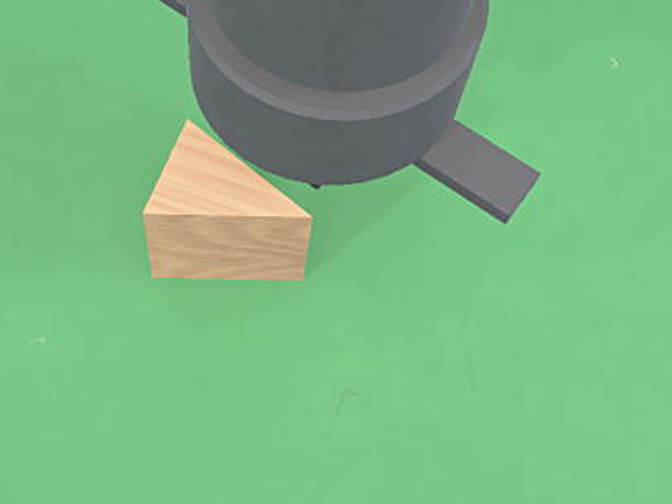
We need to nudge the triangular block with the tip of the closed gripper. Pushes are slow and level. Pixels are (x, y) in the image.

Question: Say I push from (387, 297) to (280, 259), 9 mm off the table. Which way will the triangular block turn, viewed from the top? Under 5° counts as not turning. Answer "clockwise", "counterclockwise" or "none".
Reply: none
